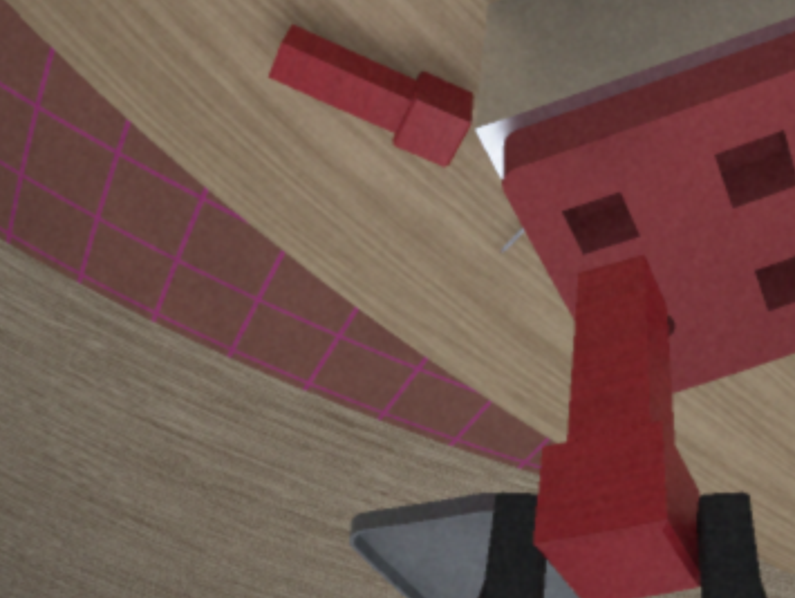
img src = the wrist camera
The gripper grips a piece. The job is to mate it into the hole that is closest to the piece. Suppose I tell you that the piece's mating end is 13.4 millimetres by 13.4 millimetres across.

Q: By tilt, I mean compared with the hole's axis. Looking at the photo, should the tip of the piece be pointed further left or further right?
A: It should be pointed further left.
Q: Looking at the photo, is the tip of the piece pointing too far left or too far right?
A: It's pointing too far right.
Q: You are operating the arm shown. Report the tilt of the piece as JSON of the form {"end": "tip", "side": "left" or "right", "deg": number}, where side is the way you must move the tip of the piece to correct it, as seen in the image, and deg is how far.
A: {"end": "tip", "side": "left", "deg": 6}
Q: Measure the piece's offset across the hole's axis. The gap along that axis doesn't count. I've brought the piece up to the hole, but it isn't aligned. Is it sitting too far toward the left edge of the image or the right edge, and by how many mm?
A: The right edge, 2.5 mm
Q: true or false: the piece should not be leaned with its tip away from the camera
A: true
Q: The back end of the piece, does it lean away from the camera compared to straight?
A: No
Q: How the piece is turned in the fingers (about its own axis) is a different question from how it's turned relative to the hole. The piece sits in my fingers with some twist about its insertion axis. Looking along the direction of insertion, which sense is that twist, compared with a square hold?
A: Counterclockwise
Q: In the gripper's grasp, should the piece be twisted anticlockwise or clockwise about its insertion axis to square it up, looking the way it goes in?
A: Clockwise
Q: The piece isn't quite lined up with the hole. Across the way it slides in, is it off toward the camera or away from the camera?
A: toward
